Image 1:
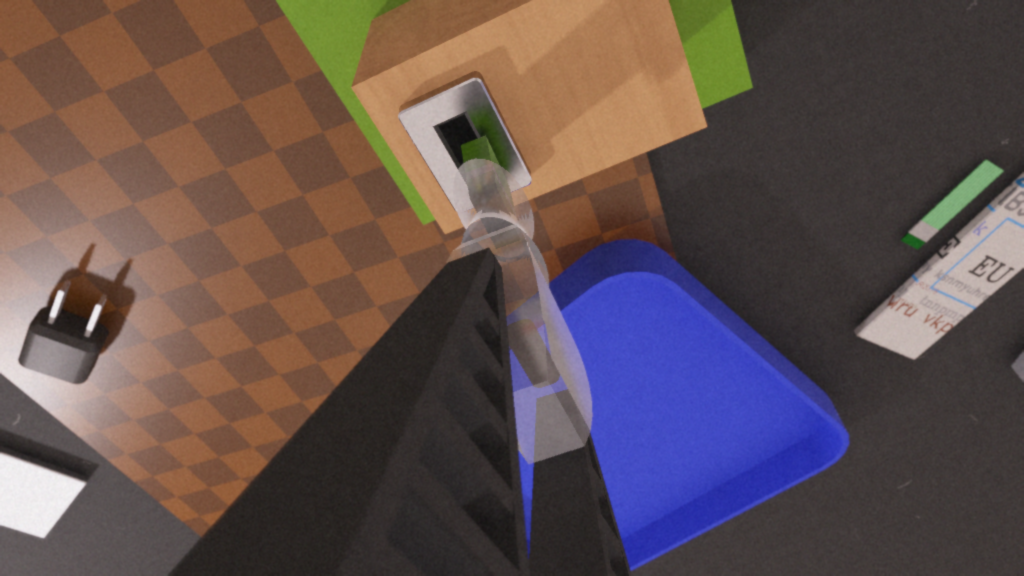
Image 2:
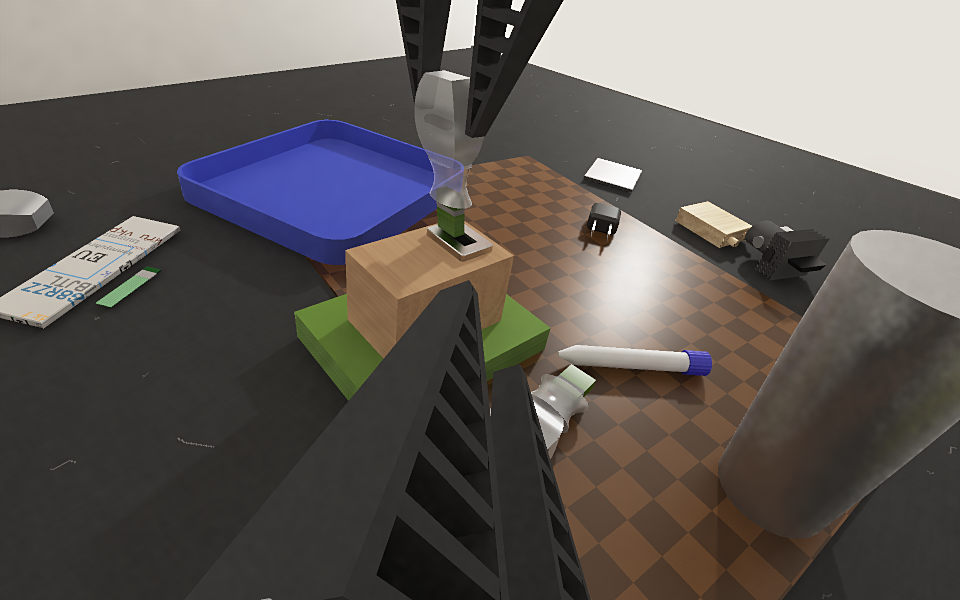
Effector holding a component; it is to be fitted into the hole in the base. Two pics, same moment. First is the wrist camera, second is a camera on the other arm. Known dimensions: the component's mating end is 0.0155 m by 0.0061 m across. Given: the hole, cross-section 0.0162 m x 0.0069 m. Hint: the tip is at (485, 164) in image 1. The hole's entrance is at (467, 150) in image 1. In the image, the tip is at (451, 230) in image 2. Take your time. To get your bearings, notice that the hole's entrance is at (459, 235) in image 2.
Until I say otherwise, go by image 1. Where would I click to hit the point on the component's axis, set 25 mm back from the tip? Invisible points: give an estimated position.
(499, 232)

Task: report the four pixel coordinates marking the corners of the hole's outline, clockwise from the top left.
(437, 128), (464, 115), (495, 172), (469, 183)

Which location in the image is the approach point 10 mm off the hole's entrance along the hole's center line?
(467, 172)

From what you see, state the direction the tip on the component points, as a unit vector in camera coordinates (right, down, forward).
[-0.14, -0.70, 0.70]

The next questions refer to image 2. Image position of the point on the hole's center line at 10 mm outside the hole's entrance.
(462, 218)

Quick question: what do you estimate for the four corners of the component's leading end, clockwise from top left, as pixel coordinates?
(438, 226), (447, 224), (464, 234), (454, 237)

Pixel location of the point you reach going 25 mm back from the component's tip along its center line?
(450, 183)

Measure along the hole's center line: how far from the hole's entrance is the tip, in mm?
1.6 mm

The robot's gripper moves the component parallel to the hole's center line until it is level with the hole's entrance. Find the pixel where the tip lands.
(450, 233)

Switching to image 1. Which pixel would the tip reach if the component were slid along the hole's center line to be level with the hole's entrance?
(485, 161)

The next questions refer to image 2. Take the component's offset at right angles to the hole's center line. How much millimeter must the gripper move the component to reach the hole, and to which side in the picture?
4.8 mm to the right

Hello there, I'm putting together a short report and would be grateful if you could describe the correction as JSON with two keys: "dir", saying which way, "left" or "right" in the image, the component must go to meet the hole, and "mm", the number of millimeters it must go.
{"dir": "right", "mm": 4.8}

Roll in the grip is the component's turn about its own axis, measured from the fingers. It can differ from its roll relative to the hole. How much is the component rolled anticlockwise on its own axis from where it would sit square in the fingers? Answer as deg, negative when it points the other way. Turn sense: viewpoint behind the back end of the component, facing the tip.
-4

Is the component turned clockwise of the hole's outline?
Yes.

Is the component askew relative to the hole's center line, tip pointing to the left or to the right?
Right

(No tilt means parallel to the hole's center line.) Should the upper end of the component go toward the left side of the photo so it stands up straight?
No

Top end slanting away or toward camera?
away

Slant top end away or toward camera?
toward

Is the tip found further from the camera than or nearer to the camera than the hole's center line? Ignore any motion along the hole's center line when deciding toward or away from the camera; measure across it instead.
Further

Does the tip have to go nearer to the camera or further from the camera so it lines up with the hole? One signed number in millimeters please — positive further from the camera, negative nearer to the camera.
-1.5
